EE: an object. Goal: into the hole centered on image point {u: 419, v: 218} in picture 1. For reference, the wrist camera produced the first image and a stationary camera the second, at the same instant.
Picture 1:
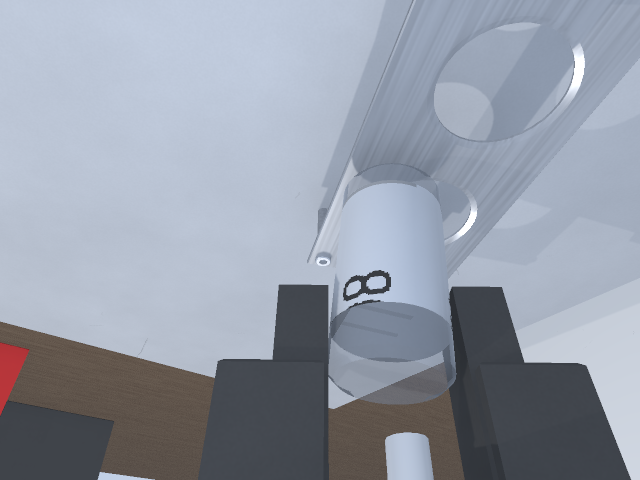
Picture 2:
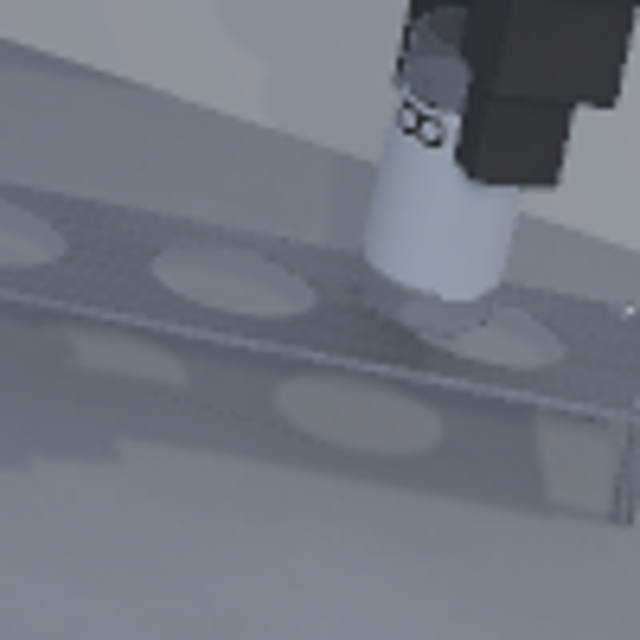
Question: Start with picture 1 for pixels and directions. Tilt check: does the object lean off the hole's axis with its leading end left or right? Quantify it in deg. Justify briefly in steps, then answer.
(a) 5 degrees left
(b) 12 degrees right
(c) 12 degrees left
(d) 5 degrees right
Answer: Leading end at (390, 195)
50 mm back along its center line: (389, 338)
If it were straight, that would be at (408, 341)
The difference has a component of 17.9 px left
At about 4.13 px/mm, that's 17.9 / 4.13 = 4.3 mm
Its rear end leans asin(4.3 / 50) = 5° that way, so its leading end points right
Answer: d
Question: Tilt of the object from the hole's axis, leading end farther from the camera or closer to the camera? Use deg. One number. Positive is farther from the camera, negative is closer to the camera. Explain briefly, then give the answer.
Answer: If it were straight, the object would be seen about 46° from end-on
It's seen about 44° from end-on
Its rear end leans 46 - 44 = 2° closer to the camera, so its leading end points farther from the camera
Answer: 2
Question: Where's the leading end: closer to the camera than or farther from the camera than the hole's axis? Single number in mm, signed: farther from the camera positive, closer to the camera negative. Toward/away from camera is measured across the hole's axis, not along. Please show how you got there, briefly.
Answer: Picture 1: leading end at (390, 195), hole at (419, 218)
Picture 2: leading end at (420, 303), hole at (484, 325)
Let g be the gap along the axis, d the offset away from picture 1's camera, and s the offset to the right in picture 1
s ≈ -8.2 mm
In picture 1 it looks -8.6 mm out along the axis: 0.76 g + 0.65 d + 0.02 s = -8.6
In picture 2 it looks -13.9 mm across the axis (right is positive): 0.8 d - 0.6 s = -13.9
Solving: g = 9.0 mm, d = -23.5 mm
Answer: -23.5
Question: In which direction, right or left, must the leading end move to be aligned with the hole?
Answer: Right
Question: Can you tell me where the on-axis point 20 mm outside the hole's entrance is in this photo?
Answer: (426, 263)
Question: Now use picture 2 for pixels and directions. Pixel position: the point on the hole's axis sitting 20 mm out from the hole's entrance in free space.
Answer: (505, 238)
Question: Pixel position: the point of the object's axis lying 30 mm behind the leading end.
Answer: (452, 173)
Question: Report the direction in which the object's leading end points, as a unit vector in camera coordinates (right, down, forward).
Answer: [-0.21, 0.94, 0.28]
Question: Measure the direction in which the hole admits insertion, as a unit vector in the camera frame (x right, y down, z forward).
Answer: [-0.21, 0.96, 0.18]
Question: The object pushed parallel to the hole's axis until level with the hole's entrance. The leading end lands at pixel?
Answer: (410, 344)
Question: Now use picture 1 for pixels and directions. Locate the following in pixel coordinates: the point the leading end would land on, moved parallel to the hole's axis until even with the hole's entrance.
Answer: (388, 175)
